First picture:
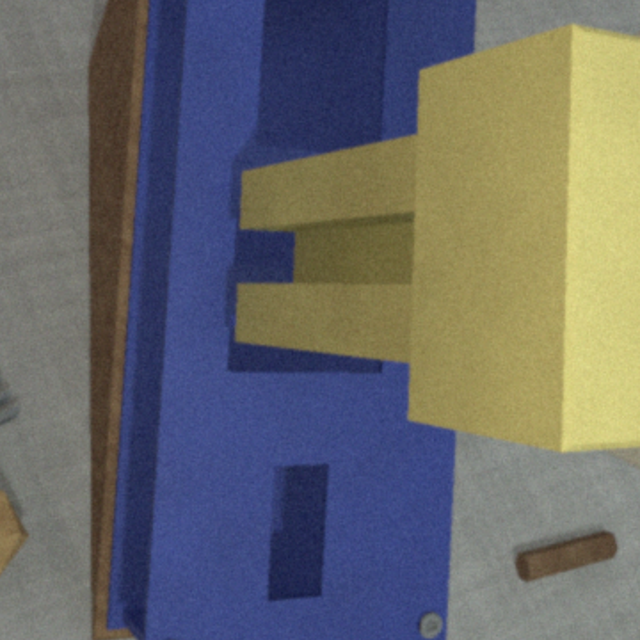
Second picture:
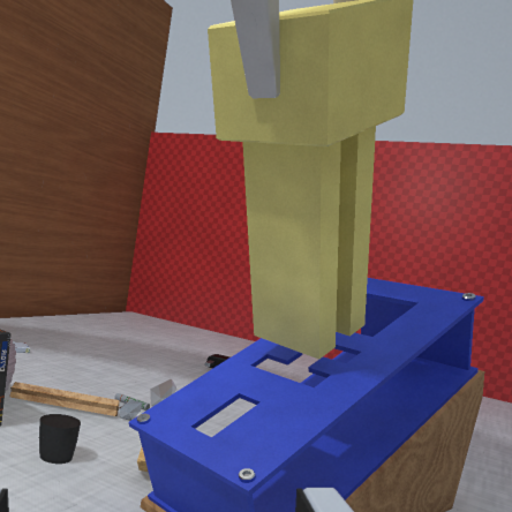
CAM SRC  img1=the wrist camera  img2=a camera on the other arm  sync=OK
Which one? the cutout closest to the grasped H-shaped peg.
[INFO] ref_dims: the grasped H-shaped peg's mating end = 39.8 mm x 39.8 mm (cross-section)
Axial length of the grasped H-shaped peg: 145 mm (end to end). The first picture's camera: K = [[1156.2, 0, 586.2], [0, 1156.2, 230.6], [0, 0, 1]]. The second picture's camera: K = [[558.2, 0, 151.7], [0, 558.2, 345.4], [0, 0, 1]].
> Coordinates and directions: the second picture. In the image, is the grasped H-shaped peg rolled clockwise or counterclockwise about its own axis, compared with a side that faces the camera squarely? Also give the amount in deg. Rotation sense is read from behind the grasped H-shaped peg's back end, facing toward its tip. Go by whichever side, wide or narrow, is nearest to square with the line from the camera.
Clockwise, 35°
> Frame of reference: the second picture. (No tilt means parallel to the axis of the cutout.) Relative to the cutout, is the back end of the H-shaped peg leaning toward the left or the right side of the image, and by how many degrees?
Toward the right side, 4 degrees
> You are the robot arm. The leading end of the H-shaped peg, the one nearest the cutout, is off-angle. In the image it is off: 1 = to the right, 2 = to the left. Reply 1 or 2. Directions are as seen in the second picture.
2
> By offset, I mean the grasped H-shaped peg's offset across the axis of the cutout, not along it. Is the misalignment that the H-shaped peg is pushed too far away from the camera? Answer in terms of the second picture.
Yes
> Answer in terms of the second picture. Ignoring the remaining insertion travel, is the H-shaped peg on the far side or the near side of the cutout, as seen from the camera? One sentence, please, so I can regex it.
It is on the far side.
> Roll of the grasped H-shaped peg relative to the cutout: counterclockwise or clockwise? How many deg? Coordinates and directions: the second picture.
Counterclockwise, 1°
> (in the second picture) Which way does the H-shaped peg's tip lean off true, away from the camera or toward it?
Away
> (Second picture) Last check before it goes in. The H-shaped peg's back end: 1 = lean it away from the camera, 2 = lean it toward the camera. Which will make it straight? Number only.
1
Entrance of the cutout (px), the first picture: (311, 293)
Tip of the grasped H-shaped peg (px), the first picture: (319, 259)
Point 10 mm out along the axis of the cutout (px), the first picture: (325, 293)
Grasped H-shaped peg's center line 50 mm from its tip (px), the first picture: (416, 256)
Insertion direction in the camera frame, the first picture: [-0.53, 0.04, 0.85]
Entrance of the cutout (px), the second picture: (305, 358)
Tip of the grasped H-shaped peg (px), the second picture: (308, 330)
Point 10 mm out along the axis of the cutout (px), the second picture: (303, 341)
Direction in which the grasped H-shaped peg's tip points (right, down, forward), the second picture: [0.14, 0.85, 0.51]
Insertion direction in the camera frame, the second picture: [0.19, 0.87, 0.45]
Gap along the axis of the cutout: 0.0122 m
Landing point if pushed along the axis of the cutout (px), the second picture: (310, 350)
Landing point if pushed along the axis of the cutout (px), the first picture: (303, 260)
